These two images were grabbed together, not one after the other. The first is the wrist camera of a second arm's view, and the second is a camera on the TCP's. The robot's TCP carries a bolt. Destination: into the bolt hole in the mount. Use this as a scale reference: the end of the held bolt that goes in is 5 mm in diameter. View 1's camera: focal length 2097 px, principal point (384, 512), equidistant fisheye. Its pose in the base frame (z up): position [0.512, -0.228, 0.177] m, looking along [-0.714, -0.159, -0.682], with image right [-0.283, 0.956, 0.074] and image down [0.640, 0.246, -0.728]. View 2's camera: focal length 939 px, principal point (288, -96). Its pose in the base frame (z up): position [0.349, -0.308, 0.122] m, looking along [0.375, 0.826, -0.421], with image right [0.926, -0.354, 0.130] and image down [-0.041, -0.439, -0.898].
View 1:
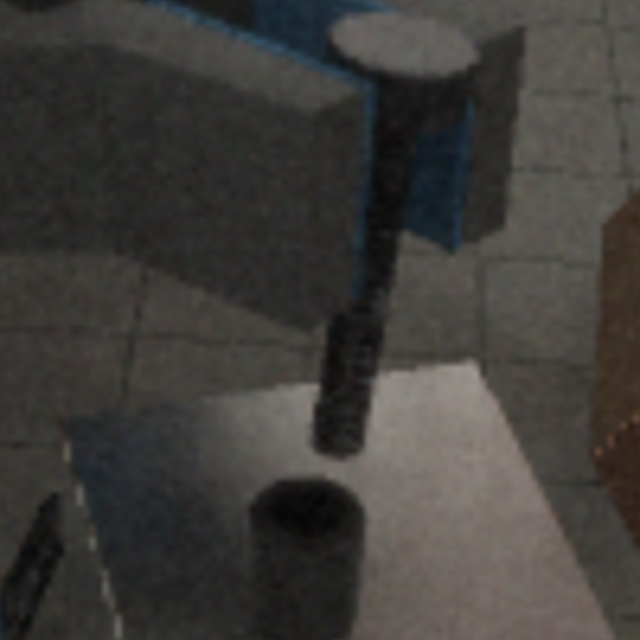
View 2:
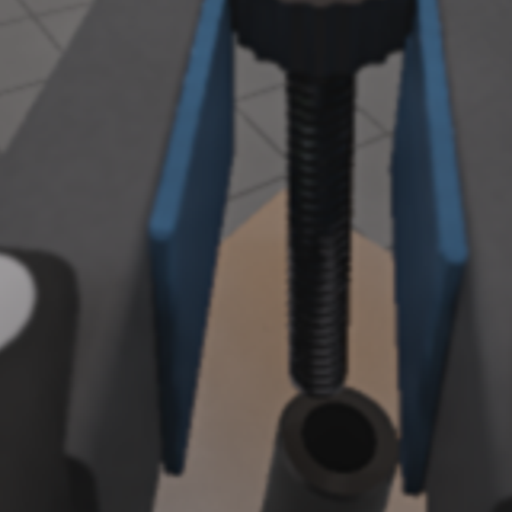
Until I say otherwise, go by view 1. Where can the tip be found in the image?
(336, 444)
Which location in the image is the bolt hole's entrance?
(308, 512)
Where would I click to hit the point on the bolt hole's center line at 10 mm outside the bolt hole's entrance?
(313, 427)
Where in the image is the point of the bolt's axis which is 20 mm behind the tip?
(369, 247)
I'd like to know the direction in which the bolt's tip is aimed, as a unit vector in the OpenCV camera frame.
[-0.15, 0.79, 0.59]
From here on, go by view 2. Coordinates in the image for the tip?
(317, 373)
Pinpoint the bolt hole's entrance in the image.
(339, 436)
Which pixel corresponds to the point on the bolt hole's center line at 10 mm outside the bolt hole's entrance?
(358, 353)
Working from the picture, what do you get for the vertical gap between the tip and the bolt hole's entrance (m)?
0.007
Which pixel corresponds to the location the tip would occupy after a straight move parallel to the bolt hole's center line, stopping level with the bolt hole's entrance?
(306, 427)
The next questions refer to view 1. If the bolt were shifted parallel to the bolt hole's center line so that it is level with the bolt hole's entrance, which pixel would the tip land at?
(332, 499)
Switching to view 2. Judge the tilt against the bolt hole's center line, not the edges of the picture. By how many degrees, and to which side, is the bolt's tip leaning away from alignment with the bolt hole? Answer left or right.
7 degrees, right
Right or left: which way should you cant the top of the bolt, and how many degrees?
Right, 7 degrees
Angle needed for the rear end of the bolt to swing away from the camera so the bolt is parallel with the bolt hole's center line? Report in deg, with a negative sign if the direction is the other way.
2
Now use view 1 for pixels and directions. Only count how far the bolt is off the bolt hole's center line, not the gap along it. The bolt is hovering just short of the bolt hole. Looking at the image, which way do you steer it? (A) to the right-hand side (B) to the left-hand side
B
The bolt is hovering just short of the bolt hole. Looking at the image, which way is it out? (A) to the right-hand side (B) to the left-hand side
A
